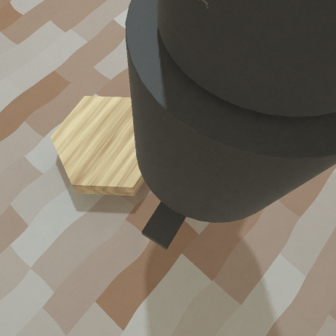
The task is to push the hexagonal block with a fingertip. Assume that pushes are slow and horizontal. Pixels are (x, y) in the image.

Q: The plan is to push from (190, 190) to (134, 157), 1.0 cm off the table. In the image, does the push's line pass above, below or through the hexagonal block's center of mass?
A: Through it

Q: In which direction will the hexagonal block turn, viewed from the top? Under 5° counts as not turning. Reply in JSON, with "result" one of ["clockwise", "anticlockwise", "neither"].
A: {"result": "neither"}
